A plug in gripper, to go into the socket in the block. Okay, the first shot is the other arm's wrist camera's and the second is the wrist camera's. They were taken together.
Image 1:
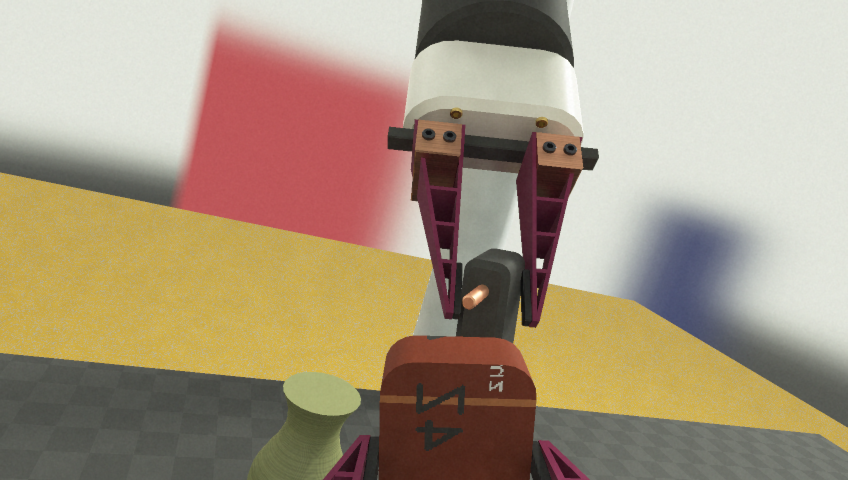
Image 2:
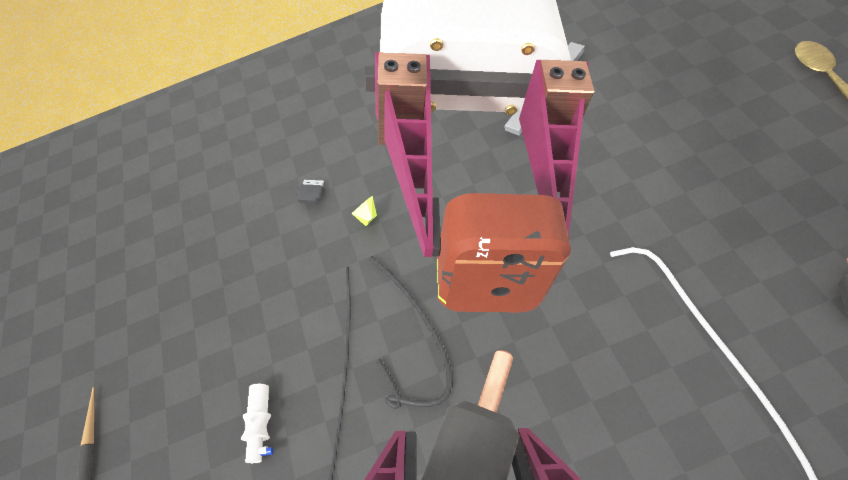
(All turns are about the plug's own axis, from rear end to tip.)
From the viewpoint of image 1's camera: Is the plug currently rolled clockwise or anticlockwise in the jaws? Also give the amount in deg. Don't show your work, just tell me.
0°

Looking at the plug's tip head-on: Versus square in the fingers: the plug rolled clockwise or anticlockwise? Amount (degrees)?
0°
